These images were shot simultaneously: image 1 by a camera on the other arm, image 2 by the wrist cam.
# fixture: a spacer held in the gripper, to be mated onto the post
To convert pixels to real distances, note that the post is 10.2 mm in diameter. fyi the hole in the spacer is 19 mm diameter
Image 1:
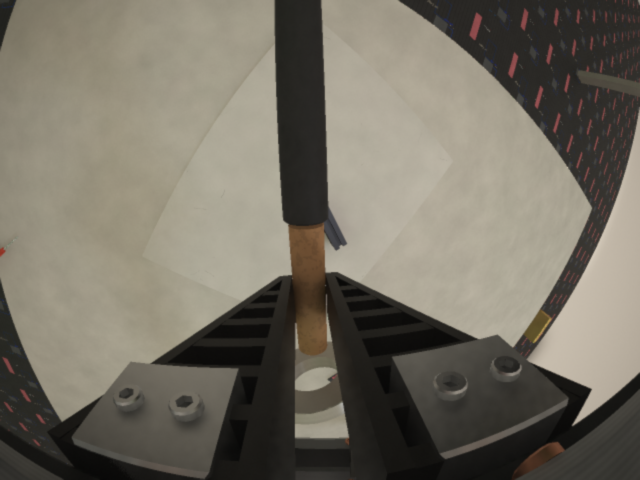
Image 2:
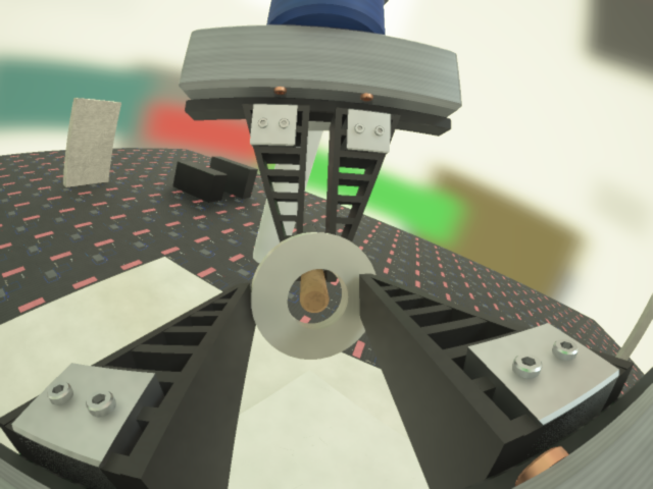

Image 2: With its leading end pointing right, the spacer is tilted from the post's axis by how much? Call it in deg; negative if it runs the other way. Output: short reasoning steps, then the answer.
Leading end at [313, 295]
10 mm back along its center line: [323, 304]
If it were straight, that would be at [315, 308]
The difference has a component of 8.4 px right
At about 3.52 px/mm, that's 8.4 / 3.52 = 2.4 mm
Its back end leans asin(2.4 / 10) = 14° that way, so its leading end points left
Answer: -14

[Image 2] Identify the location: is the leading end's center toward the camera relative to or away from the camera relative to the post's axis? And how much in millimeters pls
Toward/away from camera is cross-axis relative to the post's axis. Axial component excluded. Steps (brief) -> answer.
Image 2: leading end at [313, 295], post at [314, 301]
Image 1: leading end at [312, 372], post at [313, 348]
Let g be the gap along the axis, d the offset away from image 2's camera, and s the offset to the right in image 2
s ≈ -0.1 mm
In image 2 it looks -1.8 mm out along the axis: 0.4 g + 0.92 d = -1.8
In image 1 it looks 9.1 mm out along the axis: 0.75 g - 0.66 d + 0.08 s = 9.1
Solving: g = 7.5 mm, d = -5.2 mm
Answer: Toward, 5.2 mm

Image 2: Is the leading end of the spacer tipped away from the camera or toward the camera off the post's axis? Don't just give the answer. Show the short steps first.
Leading end at [313, 295]
10 mm back along its center line: [323, 304]
If it were straight, that would be at [315, 308]
The difference has a component of 3.4 px toward the camera
At about 3.17 px/mm, that's 3.4 / 3.17 = 1.1 mm
Its back end leans asin(1.1 / 10) = 6° that way, so its leading end points away from the camera
Answer: Away

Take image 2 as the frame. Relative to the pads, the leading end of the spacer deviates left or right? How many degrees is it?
Left, 12 degrees
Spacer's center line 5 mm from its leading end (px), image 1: [316, 382]
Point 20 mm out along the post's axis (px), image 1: [315, 384]
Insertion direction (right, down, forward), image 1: [-0.03, -0.94, -0.34]
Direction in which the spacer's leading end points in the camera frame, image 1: [-0.26, -0.94, -0.21]
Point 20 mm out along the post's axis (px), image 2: [317, 329]
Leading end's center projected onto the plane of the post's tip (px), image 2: [313, 287]
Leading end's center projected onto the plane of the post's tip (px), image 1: [311, 358]

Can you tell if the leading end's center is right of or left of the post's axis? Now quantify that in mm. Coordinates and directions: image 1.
Left, 0.7 mm

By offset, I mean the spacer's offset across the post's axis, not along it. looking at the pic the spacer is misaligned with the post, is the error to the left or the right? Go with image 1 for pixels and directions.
to the left
